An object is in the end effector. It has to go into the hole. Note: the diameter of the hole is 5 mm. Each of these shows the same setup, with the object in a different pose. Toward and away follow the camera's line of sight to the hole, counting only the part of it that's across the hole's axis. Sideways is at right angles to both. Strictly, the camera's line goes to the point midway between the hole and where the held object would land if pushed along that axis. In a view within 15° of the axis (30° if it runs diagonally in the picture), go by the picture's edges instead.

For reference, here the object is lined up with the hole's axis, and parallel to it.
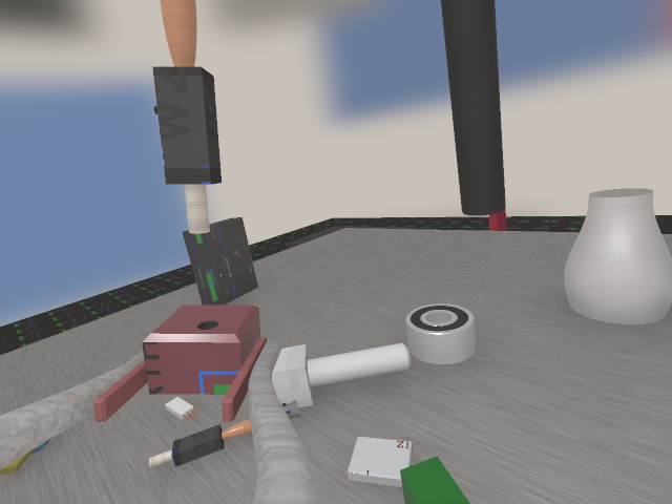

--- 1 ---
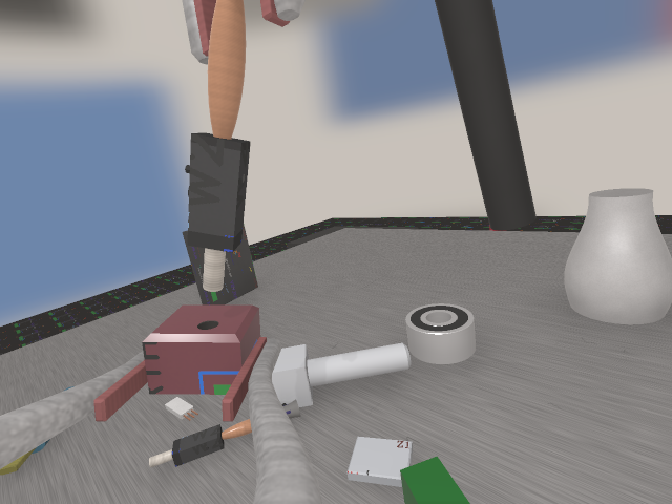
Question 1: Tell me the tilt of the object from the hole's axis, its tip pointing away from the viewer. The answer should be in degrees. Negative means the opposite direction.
10

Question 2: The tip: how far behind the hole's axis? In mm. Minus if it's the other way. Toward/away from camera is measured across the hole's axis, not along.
-3

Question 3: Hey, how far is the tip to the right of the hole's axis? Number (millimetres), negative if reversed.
2

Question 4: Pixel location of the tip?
[213, 287]

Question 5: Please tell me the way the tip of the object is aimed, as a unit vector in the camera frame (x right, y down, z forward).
[-0.18, 0.92, 0.34]

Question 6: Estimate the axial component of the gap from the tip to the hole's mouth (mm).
11
